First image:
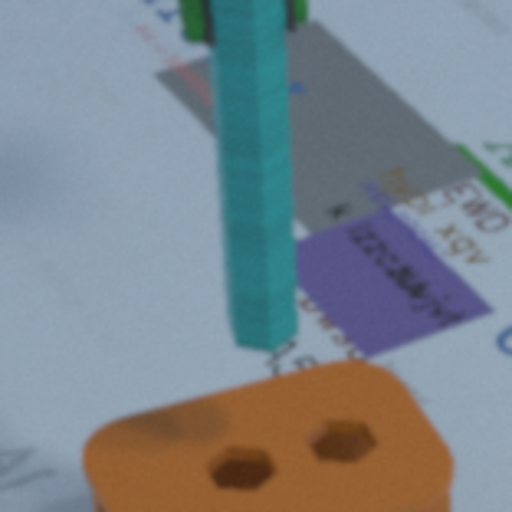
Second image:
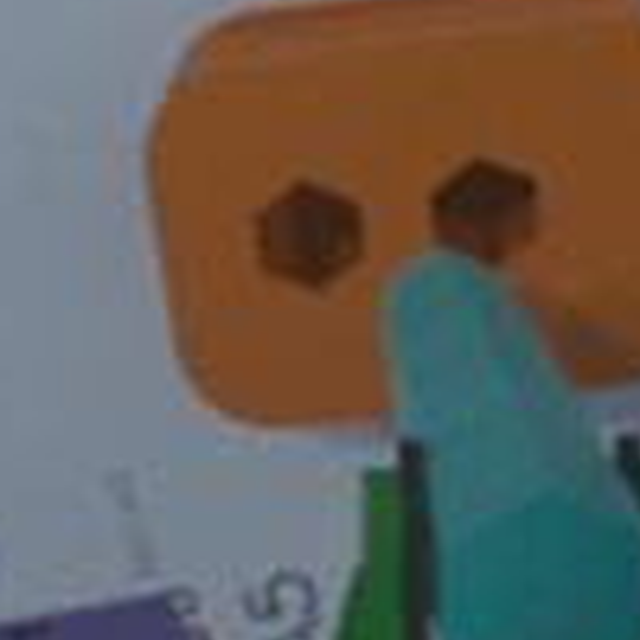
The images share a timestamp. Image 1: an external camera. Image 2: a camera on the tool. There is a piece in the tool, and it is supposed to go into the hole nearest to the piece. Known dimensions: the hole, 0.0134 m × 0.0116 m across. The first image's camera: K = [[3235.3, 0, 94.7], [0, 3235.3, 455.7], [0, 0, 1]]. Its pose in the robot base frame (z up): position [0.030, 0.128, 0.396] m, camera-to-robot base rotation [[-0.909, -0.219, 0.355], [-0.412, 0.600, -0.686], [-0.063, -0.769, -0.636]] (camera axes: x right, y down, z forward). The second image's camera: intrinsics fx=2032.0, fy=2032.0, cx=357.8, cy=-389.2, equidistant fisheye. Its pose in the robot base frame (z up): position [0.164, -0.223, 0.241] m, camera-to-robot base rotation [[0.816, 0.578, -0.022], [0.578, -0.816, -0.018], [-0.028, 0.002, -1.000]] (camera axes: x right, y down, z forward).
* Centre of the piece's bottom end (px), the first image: [262, 327]
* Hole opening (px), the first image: [241, 468]
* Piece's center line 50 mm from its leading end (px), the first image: [251, 115]
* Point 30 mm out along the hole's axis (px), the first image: [235, 333]
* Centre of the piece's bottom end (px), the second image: [443, 312]
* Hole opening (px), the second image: [486, 215]
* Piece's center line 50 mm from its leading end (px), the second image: [488, 434]
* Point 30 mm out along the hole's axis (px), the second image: [496, 308]
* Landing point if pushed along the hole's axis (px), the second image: [440, 218]
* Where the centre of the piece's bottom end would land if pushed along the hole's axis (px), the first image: [268, 462]

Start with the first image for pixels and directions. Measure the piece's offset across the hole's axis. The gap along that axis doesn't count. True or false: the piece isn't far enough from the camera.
False

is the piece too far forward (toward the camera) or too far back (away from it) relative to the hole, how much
too far back, 1 mm

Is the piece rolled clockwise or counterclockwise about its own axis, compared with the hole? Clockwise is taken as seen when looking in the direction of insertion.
Clockwise

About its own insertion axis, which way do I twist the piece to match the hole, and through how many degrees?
Counterclockwise, through 8.2 degrees.

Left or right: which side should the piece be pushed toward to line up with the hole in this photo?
left

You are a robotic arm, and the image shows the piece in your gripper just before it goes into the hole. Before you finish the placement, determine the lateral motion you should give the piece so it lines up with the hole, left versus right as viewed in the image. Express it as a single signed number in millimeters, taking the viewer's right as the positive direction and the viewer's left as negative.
-5 mm

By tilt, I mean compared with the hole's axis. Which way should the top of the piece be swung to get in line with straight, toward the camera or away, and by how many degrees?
Away from the camera, 10.4°
